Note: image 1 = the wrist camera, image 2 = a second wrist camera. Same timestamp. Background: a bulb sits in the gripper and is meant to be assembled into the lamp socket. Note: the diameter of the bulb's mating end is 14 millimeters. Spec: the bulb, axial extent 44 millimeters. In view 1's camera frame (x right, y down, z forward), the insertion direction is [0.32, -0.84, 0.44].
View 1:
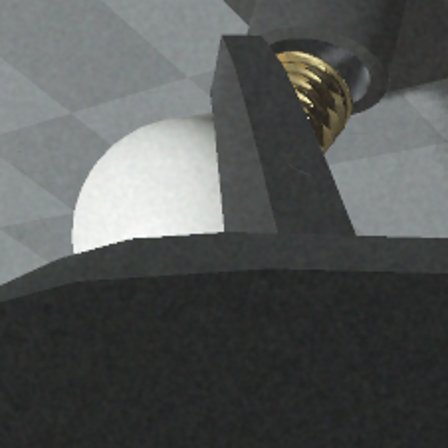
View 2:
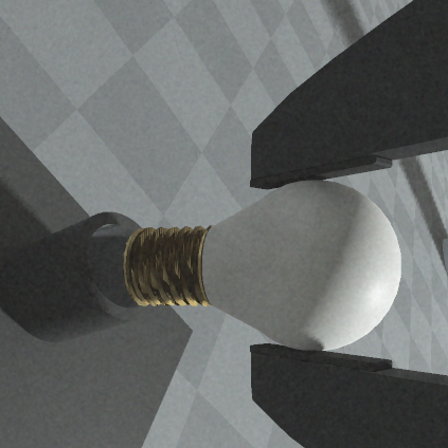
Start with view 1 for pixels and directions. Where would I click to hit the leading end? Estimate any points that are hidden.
[306, 92]

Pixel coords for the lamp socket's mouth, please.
[311, 74]

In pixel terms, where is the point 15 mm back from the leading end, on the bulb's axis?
[253, 156]

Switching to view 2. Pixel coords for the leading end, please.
[141, 266]

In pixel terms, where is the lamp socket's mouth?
[123, 265]

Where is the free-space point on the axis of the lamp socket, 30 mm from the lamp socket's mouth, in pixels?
[262, 213]

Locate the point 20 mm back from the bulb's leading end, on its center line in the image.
[251, 266]

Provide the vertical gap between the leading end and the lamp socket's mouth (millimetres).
4

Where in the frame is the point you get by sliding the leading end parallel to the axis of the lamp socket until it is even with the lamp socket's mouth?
[125, 272]

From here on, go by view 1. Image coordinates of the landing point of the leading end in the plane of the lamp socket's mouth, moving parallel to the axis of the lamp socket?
[312, 69]

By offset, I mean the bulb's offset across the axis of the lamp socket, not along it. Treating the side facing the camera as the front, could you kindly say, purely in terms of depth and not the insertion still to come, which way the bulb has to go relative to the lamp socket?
Toward the back

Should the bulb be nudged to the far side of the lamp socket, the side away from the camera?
Yes

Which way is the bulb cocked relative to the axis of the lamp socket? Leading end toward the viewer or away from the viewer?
away

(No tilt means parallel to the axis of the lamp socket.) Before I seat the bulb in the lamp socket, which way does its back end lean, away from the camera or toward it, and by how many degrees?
Toward the camera, by 15 degrees.

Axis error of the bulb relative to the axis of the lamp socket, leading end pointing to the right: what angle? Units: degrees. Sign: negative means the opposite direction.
16

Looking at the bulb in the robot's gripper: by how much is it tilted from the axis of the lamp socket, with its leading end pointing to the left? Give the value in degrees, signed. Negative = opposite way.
-16
